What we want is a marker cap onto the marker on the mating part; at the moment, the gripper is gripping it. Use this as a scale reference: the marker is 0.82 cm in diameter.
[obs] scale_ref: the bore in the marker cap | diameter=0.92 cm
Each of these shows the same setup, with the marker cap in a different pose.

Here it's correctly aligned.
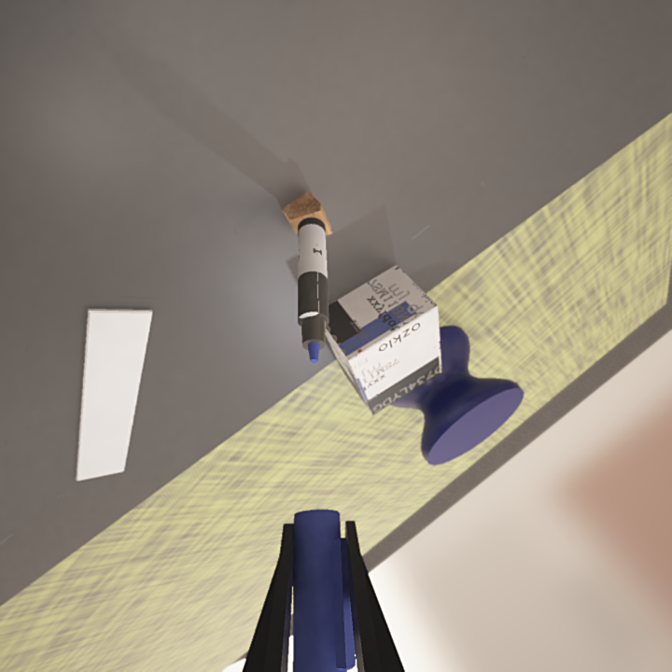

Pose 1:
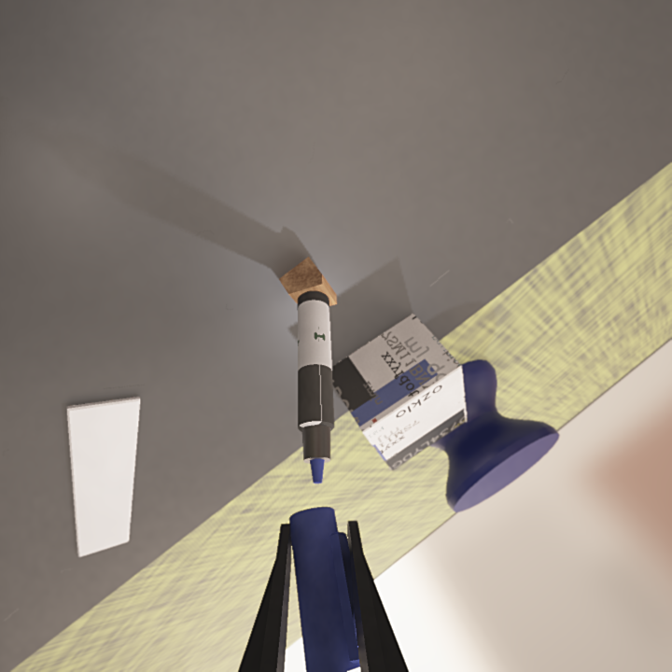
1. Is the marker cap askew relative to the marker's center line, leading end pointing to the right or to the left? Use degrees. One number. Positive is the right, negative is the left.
-8
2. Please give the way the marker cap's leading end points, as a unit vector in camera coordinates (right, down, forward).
[-0.18, -0.80, 0.58]
